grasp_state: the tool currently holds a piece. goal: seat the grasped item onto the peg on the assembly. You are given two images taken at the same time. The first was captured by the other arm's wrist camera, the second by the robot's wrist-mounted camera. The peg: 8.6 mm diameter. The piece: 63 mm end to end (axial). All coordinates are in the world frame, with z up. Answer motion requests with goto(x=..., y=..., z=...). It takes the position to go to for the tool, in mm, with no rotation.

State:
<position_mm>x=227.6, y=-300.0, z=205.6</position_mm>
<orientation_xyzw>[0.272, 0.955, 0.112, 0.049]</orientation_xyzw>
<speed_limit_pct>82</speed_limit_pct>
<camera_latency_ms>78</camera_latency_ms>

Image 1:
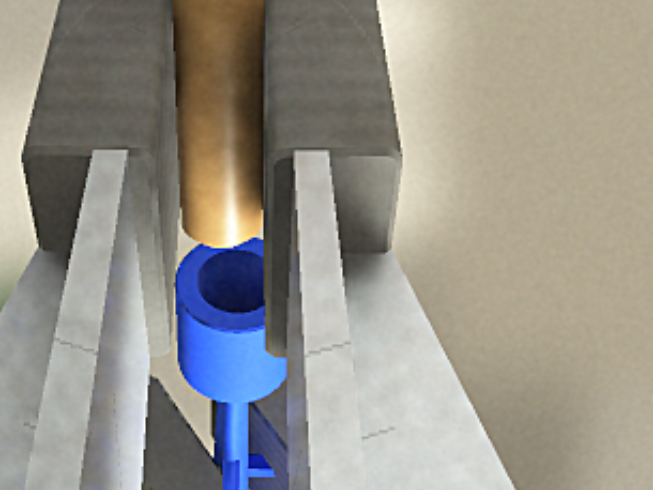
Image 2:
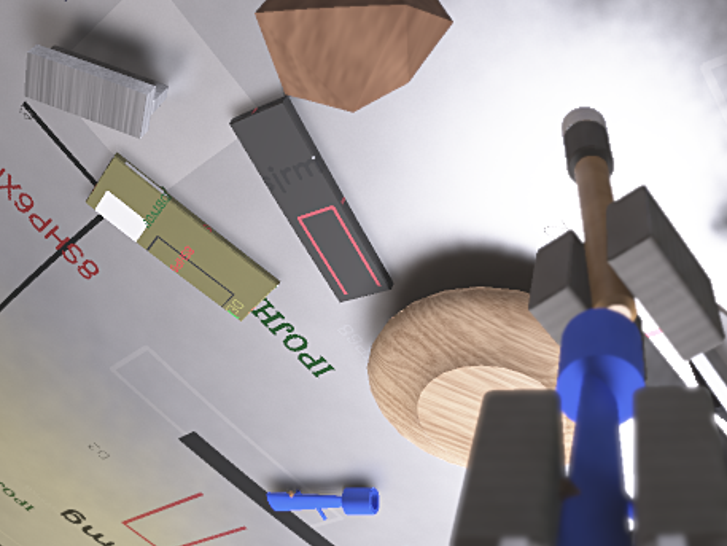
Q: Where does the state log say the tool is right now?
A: x=227.6, y=-300.0, z=205.6

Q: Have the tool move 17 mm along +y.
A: goto(x=227.6, y=-283.0, z=205.6)
